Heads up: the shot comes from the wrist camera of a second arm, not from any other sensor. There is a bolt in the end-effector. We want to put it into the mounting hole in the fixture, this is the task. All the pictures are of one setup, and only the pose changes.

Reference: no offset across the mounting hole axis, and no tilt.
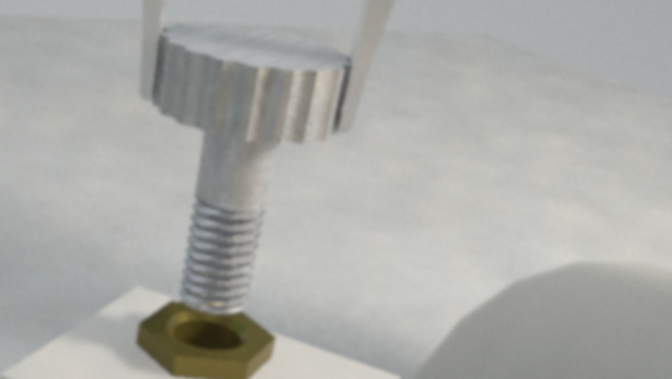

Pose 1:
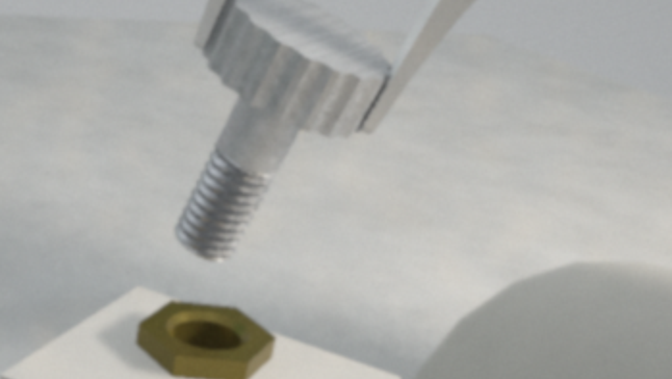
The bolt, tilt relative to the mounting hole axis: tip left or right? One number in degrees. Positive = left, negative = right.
+16
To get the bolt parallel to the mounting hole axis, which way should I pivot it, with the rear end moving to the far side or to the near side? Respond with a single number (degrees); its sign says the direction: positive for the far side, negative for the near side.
+7
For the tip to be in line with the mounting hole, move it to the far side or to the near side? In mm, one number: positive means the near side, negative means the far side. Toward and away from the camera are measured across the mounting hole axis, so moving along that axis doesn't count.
+26.4
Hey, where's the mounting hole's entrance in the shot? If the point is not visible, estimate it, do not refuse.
(207, 330)
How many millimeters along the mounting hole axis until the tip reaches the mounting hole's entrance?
15.7 mm

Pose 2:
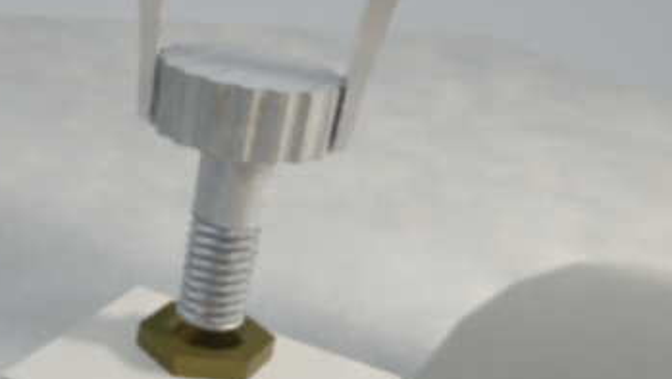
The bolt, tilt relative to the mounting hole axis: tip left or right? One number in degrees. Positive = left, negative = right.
0
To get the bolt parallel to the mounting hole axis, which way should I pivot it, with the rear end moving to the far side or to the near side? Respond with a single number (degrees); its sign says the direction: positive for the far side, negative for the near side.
0
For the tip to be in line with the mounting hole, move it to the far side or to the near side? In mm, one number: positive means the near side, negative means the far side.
0.0
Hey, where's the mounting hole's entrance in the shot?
(207, 330)
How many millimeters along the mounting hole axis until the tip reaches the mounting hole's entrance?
4.6 mm

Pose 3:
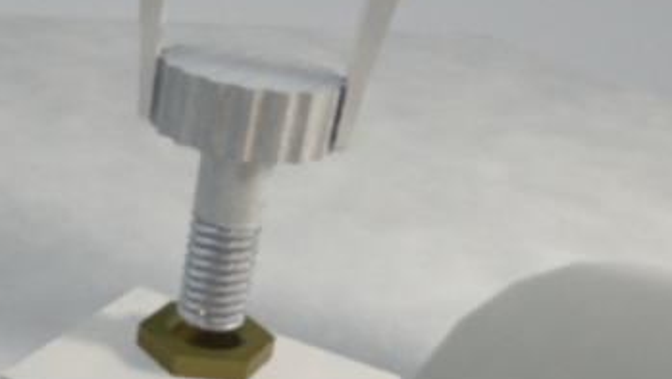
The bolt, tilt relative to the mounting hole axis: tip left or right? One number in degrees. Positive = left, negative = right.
0
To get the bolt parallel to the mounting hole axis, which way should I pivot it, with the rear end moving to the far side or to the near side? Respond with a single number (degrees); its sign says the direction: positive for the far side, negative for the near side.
0
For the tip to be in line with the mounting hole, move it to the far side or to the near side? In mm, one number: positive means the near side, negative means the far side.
0.0
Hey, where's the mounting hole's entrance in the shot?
(207, 330)
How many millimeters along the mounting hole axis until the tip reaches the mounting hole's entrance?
4.6 mm

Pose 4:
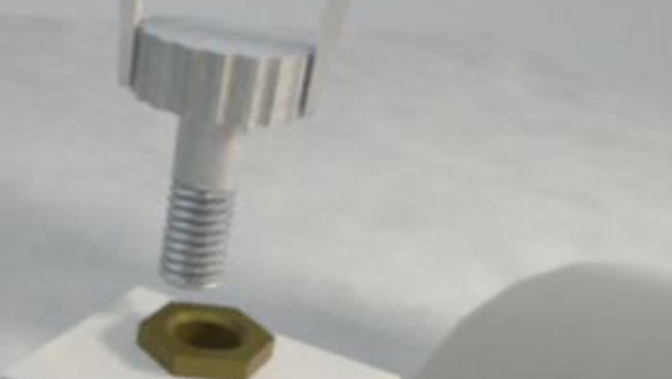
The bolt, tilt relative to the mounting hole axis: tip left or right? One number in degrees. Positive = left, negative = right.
0
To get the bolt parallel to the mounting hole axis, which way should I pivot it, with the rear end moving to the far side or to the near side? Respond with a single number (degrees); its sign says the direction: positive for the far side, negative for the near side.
0
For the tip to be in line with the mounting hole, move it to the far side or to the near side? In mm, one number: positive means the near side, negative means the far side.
+18.4
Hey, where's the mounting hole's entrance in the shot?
(207, 330)
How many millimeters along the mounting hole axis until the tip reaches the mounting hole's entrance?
7.4 mm

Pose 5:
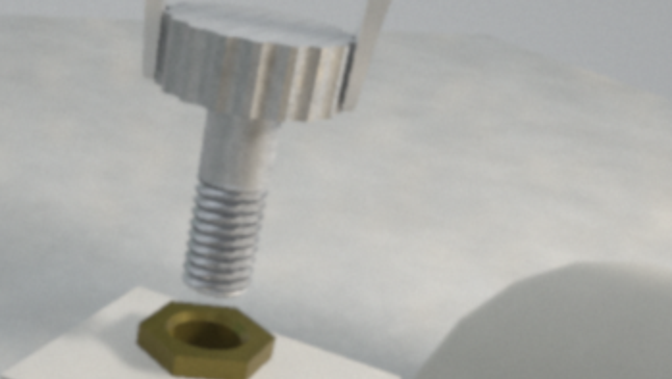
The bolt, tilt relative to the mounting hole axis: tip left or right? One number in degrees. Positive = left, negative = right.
0
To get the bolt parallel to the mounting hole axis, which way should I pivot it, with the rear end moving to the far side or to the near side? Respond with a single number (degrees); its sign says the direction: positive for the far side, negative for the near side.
0
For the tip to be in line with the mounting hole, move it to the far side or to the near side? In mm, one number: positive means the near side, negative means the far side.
0.0
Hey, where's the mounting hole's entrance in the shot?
(207, 330)
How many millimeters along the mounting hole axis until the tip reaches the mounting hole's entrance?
14.7 mm
